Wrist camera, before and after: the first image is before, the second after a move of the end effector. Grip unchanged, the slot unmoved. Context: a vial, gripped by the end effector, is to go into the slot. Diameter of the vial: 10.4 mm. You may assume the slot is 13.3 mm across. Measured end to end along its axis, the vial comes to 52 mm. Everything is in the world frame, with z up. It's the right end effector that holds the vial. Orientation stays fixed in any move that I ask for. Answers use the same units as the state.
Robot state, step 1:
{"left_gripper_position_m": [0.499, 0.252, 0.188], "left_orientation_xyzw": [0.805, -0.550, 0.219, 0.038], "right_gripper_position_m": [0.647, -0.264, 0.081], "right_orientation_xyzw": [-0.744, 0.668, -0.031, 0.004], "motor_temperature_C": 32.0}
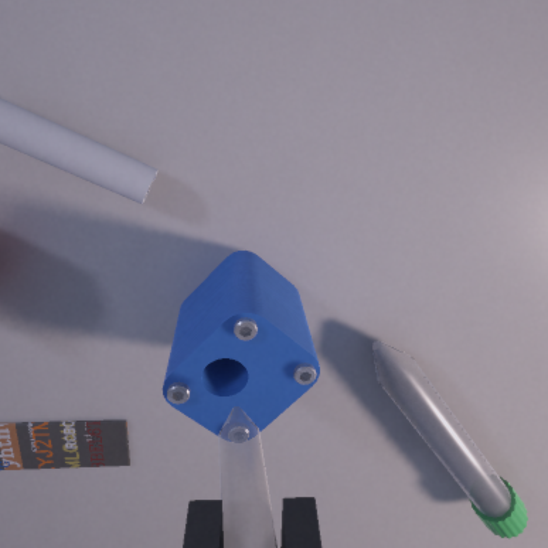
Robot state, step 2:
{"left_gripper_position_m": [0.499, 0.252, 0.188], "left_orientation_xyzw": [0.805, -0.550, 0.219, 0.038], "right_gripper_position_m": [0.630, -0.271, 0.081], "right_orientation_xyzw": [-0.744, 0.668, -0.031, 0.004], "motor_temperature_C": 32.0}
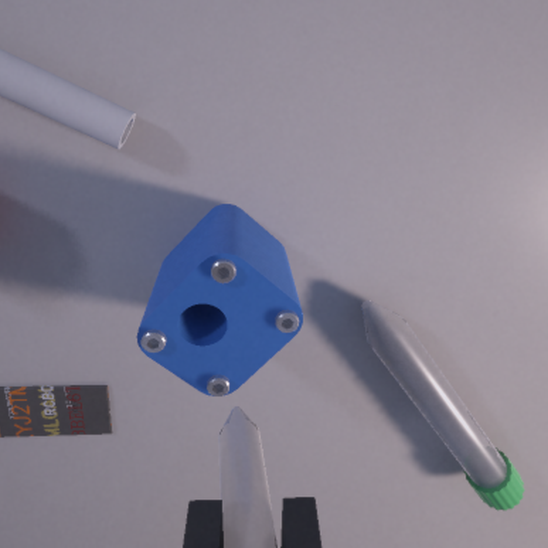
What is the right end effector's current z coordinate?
0.081 m
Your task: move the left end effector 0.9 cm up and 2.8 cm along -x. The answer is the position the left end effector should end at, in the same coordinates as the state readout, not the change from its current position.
[0.471, 0.252, 0.197]
